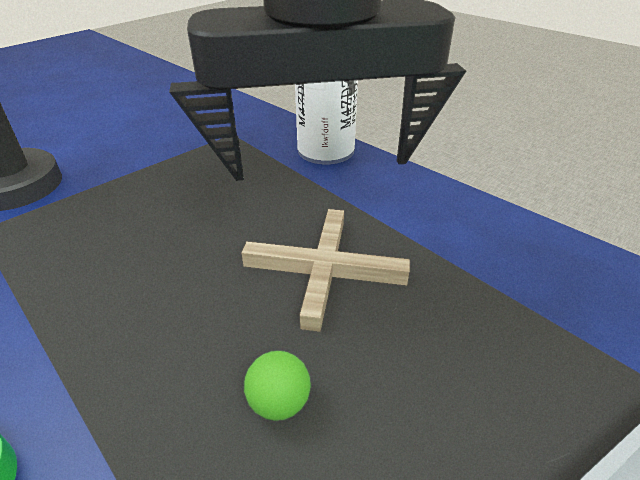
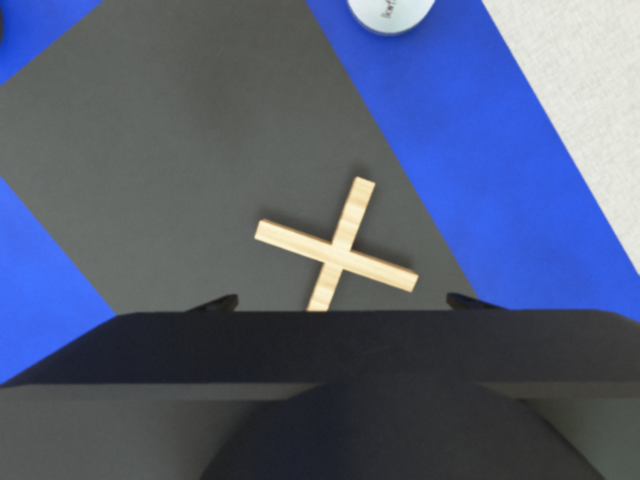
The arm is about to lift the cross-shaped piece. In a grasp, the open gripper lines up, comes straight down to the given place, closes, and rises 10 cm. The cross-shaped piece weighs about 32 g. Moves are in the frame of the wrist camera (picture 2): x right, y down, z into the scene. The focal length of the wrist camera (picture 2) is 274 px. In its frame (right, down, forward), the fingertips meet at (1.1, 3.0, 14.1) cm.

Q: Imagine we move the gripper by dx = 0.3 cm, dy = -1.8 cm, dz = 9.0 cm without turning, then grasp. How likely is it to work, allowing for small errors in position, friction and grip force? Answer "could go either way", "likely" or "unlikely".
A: likely
